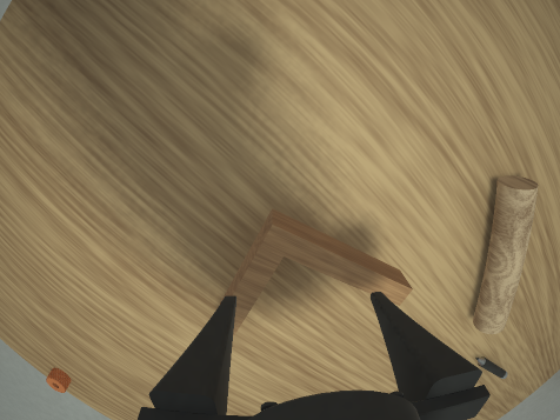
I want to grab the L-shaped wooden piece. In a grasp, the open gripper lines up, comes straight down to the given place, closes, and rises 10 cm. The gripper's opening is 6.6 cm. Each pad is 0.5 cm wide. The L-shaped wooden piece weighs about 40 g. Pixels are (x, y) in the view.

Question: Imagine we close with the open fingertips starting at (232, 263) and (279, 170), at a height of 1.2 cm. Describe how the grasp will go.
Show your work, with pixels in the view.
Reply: Way in: clear.
Between the pads: nothing. They close 0.5 cm to the side of it.
Answer: The fingers miss it, and close on air.
